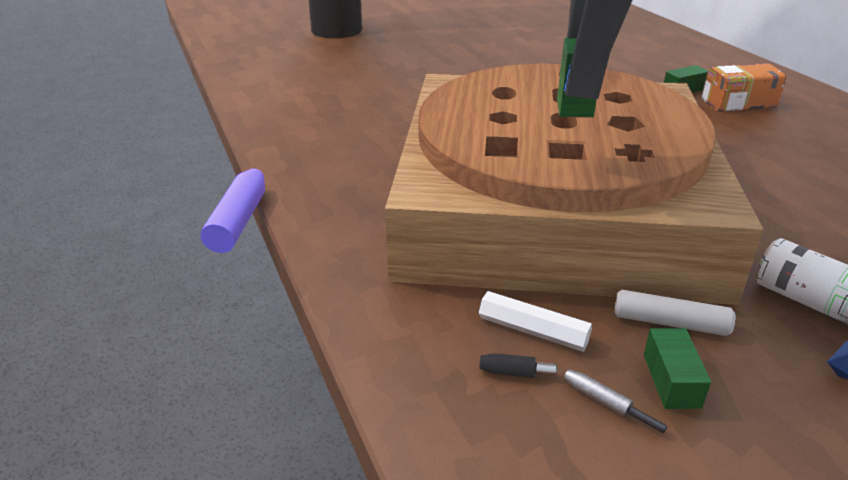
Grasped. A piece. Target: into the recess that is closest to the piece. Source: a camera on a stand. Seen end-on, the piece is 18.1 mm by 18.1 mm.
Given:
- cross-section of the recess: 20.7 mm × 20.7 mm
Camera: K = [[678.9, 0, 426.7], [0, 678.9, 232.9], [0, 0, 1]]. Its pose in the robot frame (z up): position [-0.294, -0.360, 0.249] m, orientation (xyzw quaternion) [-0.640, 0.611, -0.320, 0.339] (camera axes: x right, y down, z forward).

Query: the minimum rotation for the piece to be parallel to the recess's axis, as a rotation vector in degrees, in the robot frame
[0, 6, 0]
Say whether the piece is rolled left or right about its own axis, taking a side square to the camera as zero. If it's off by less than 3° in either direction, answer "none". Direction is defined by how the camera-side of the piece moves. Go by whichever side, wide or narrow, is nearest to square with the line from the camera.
right
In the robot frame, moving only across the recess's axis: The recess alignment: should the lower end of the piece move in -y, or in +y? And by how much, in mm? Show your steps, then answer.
Move right ≈ -1.3 mm, along [-0.18, -0.98, 0.00]
Move away from the camera ≈ 11.5 mm, along [0.98, -0.18, 0.00]
y: -1.3 × -0.98 + 11.5 × -0.18 = -0.8 mm
=> 0.8 mm -y
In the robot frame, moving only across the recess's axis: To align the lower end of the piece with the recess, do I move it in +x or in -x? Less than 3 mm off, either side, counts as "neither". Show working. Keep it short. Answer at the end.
Move right ≈ -1.3 mm, along [-0.18, -0.98, 0.00]
Move away from the camera ≈ 11.5 mm, along [0.98, -0.18, 0.00]
x: -1.3 × -0.18 + 11.5 × 0.98 = 11.5 mm
=> +x
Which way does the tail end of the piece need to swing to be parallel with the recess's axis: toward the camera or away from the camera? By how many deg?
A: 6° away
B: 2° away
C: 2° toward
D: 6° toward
A
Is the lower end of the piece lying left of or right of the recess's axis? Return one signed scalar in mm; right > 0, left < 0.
+1.3
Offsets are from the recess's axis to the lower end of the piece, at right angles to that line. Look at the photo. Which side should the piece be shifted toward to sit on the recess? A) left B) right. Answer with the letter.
A
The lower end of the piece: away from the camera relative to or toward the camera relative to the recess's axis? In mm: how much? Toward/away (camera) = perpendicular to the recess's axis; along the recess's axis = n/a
11.5 mm toward
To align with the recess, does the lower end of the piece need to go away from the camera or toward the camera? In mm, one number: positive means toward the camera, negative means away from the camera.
-11.5
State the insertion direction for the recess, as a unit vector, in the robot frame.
[0.00, 0.00, -1.00]
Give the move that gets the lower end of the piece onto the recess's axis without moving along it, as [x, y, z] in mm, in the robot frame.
[11.6, -0.8, 0.0]
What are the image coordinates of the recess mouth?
(567, 149)
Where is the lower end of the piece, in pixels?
(574, 109)
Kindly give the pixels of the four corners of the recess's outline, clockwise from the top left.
(548, 140), (584, 142), (586, 158), (550, 157)
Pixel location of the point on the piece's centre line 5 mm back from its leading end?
(576, 100)
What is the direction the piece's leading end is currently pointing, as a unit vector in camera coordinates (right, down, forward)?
[0.02, 0.76, 0.65]
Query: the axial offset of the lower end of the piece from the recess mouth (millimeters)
30.6
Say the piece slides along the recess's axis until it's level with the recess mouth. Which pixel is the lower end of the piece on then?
(568, 159)
